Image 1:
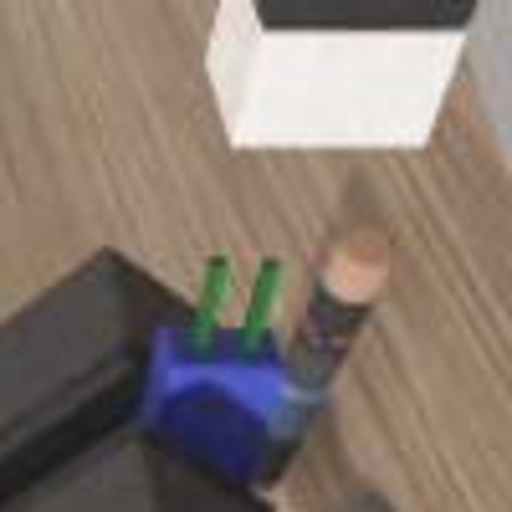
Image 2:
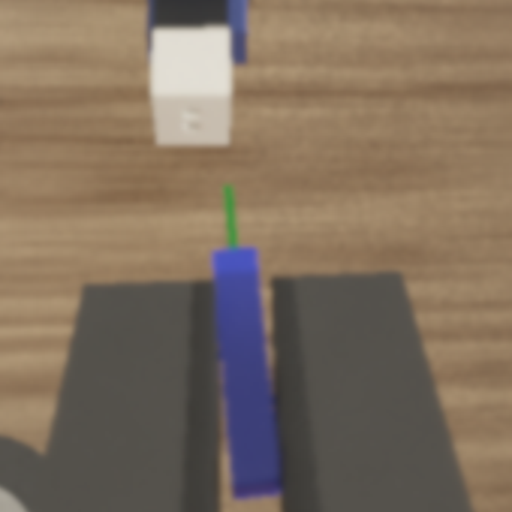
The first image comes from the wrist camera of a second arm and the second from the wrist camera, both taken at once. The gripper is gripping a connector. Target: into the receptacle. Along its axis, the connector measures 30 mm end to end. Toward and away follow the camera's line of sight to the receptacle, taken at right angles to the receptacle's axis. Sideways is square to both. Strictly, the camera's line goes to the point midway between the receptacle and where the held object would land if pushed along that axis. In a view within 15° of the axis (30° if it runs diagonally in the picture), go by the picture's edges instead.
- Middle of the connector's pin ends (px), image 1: (245, 262)
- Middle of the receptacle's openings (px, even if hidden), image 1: (312, 102)
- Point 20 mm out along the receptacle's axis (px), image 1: (244, 321)
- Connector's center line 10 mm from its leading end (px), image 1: (216, 371)
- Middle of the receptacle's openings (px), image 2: (192, 120)
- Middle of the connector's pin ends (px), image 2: (228, 194)
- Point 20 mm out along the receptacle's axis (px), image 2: (192, 290)
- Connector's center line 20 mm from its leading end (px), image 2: (245, 382)
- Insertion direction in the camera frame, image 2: [-0.03, -0.85, 0.52]
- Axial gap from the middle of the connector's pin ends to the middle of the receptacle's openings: 10.4 mm
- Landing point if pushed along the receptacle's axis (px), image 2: (226, 108)
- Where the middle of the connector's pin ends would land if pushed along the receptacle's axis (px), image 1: (282, 141)
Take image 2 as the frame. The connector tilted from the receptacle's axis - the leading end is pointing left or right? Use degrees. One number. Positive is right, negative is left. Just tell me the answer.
-4
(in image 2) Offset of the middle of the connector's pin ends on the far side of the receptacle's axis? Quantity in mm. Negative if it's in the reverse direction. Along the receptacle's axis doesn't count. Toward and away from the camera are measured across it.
-2.8
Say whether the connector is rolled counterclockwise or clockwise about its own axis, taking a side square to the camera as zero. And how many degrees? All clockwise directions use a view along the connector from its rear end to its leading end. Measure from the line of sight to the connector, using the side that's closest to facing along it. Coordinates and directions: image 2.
Can't tell exactly from this view: somewhere between 30° clockwise and 3° counterclockwise. A closer look or another angle would help.
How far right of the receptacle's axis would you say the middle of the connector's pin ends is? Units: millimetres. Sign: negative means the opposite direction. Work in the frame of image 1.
-1.1
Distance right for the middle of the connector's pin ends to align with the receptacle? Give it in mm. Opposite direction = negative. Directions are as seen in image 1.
1.1
